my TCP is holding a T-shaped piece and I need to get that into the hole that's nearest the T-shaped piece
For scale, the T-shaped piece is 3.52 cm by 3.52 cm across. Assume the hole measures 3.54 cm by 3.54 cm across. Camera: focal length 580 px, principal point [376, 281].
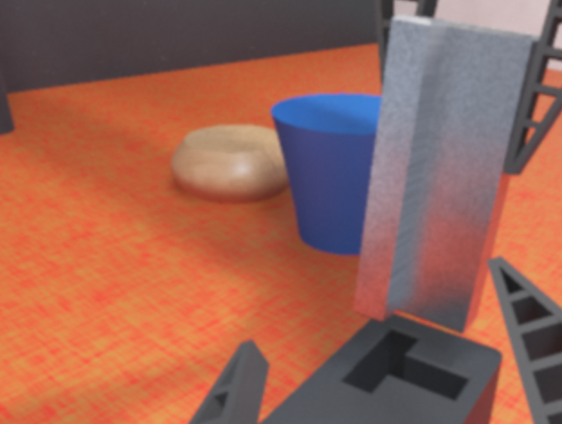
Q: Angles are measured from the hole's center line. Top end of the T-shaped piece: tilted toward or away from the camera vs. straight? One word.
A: away
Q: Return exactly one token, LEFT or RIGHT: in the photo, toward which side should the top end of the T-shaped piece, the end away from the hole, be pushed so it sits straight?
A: LEFT
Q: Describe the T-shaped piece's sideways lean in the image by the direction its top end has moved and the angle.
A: Right, 4°
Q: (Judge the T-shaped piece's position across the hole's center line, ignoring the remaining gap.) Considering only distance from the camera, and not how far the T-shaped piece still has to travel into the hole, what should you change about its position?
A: Move it closer to the camera
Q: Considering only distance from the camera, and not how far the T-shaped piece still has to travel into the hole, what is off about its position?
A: It is too far from the camera
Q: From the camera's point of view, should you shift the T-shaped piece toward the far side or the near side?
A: The near side
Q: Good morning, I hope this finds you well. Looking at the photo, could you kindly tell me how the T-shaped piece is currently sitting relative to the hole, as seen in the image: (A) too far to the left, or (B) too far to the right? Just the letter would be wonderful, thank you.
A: B
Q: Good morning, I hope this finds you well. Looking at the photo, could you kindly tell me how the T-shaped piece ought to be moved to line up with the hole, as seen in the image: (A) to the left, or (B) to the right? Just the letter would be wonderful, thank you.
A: A
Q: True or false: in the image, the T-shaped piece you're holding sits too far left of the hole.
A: False
